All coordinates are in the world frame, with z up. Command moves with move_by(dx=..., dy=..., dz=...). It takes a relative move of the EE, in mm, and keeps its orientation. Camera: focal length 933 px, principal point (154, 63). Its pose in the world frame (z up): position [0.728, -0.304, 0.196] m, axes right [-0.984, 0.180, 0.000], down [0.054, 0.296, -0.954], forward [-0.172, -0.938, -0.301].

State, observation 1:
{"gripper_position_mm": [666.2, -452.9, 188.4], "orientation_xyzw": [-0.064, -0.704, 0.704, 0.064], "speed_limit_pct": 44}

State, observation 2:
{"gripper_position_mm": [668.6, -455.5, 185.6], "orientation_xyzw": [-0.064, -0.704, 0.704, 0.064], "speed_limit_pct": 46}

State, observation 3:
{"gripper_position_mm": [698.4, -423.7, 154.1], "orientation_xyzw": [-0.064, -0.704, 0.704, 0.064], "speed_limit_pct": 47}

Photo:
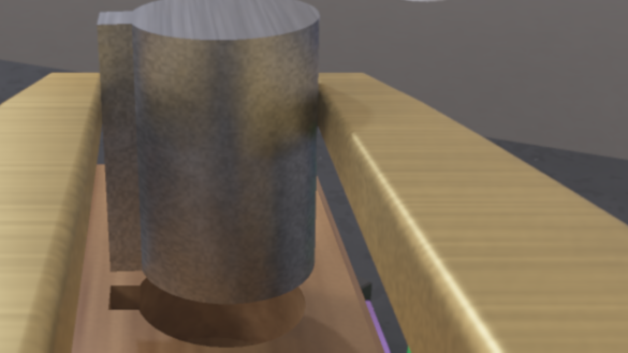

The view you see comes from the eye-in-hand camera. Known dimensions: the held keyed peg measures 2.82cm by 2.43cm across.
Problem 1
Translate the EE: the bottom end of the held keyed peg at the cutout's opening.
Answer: move_by(dx=-0.4, dy=-4.3, dz=-9.1)
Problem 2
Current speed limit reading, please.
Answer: 47%
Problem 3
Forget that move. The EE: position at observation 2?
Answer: [668.6, -455.5, 185.6]
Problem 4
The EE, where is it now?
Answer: [698.4, -423.7, 154.1]
